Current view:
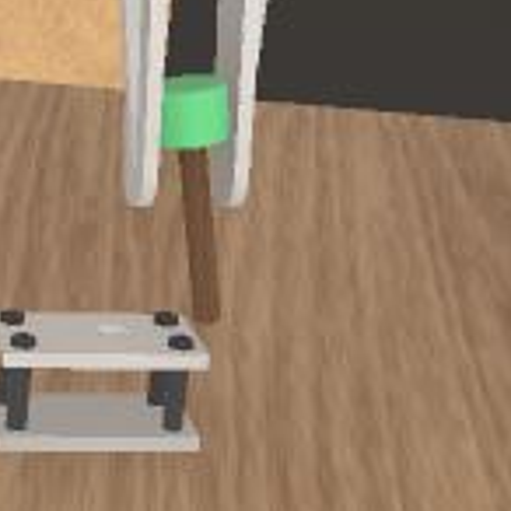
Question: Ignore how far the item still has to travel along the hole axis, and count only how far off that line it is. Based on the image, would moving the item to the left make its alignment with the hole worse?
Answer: No
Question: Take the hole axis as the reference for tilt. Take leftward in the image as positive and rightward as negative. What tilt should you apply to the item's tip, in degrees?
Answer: 11°
